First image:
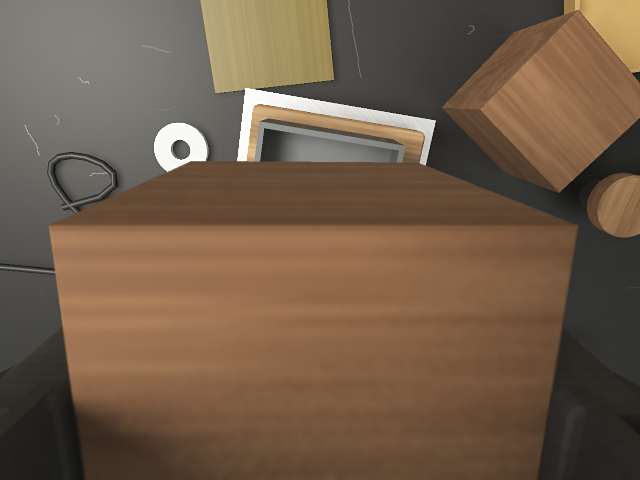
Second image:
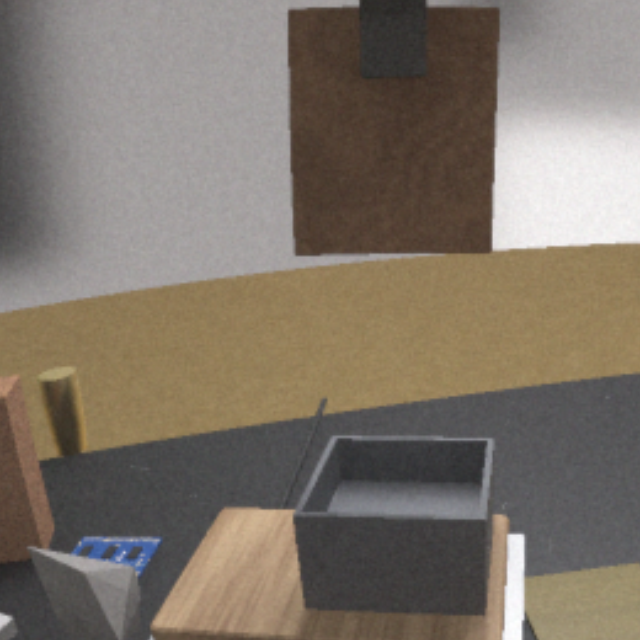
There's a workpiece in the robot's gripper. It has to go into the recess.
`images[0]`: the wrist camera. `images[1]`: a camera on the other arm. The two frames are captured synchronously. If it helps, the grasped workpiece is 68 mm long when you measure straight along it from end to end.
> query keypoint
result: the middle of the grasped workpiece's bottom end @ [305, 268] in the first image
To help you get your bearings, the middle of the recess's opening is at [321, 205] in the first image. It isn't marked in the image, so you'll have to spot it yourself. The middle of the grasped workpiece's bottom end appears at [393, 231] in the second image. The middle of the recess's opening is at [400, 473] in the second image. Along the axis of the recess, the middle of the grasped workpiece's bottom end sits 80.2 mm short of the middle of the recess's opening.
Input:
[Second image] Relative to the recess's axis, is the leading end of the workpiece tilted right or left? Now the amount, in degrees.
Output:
left, 1°

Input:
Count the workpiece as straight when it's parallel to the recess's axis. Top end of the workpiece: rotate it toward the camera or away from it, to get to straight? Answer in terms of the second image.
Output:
Away

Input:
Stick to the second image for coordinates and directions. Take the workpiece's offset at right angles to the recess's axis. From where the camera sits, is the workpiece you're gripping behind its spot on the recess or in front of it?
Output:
Behind

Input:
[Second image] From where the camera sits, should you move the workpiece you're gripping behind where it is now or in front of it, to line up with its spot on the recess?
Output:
In front

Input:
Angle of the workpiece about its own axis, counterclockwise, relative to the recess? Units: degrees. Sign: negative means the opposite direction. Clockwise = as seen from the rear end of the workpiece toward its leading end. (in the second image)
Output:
+9
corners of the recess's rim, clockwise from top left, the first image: [264, 128], [399, 150], [372, 276], [247, 257]
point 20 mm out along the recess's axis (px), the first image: [321, 216]
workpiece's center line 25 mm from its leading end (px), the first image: [308, 307]
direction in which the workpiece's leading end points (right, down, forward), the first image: [-0.05, -0.26, 0.96]
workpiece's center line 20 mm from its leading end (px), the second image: [393, 167]
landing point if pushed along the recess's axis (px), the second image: [402, 467]
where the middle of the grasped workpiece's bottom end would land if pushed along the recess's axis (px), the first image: [310, 203]
